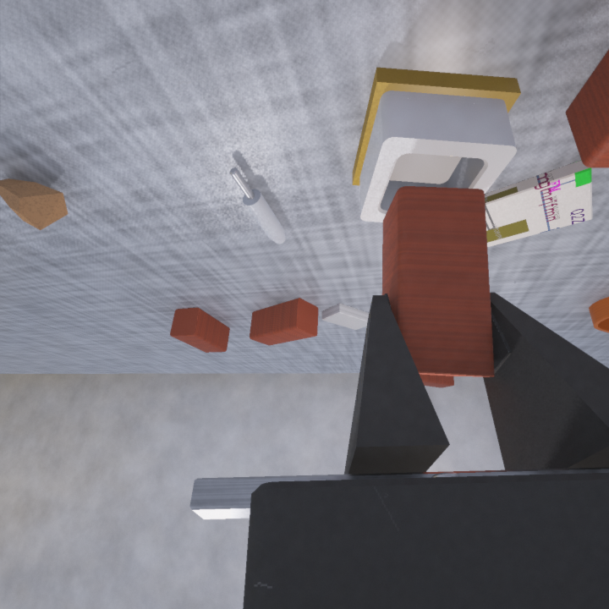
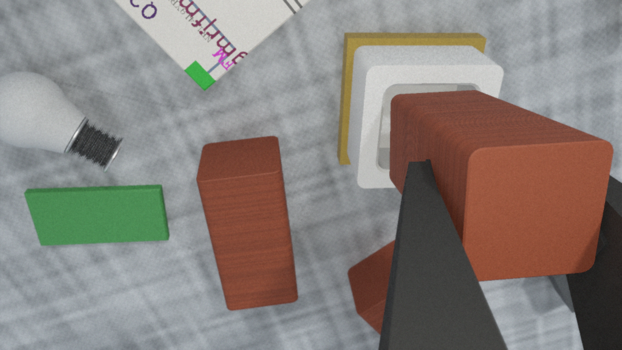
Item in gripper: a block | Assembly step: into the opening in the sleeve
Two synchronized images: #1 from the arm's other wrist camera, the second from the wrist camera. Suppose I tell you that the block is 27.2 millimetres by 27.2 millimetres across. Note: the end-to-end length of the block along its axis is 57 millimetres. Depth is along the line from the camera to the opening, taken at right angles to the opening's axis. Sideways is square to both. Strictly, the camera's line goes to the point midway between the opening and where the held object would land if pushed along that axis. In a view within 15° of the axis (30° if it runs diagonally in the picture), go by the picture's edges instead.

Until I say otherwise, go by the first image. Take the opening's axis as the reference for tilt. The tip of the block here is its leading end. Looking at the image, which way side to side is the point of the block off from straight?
Right
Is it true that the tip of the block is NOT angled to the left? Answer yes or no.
yes
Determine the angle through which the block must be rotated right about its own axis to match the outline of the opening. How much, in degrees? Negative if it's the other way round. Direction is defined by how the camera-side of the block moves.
3
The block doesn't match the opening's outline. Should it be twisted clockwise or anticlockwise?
clockwise
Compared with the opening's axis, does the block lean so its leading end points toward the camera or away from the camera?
toward
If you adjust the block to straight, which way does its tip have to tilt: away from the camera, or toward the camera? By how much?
Away from the camera, 11 degrees
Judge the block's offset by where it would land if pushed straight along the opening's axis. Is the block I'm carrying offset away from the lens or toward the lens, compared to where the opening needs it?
It's offset away from the lens.
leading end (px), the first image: [428, 207]
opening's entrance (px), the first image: [427, 189]
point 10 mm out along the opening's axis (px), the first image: [430, 212]
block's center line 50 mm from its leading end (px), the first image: [431, 351]
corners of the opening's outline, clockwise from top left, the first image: [399, 154], [488, 161], [450, 217], [378, 211]
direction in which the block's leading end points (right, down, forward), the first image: [0.05, -0.98, 0.20]
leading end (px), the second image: [434, 137]
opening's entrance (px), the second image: [427, 130]
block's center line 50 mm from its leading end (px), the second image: [516, 200]
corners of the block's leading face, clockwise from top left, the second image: [390, 94], [482, 89], [476, 177], [389, 183]
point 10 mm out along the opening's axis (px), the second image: [437, 144]
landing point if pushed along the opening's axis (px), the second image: [427, 127]
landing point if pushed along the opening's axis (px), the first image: [426, 191]
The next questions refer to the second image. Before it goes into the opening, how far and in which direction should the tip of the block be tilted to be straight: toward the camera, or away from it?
9° toward the camera
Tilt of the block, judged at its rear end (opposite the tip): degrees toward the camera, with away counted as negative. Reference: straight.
9°
